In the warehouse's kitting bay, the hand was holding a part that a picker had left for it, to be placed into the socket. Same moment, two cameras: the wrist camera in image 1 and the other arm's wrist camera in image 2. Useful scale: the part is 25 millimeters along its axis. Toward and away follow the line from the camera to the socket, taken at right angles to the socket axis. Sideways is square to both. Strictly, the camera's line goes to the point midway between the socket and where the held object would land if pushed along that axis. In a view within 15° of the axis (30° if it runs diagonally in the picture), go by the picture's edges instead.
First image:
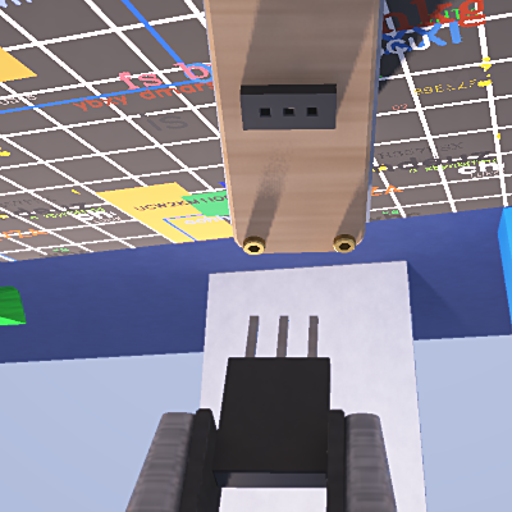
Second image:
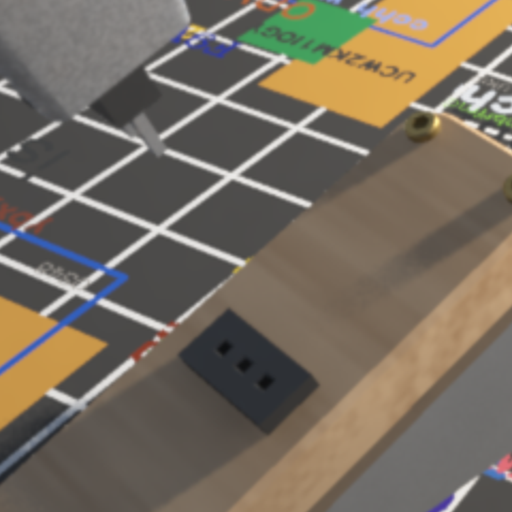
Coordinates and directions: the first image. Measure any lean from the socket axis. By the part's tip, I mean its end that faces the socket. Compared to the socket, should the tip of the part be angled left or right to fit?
Left.
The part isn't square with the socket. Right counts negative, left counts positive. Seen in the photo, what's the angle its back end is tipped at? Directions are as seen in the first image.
3°
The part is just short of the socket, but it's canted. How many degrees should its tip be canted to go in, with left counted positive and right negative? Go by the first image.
+3°
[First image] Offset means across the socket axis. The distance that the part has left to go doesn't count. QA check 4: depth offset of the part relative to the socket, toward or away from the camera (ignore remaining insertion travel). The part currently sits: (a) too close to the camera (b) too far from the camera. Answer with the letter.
b
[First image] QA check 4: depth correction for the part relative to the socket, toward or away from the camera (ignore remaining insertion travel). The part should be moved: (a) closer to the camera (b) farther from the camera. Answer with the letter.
a
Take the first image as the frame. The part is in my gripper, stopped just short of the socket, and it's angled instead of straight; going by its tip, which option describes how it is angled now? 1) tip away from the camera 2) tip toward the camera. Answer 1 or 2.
2
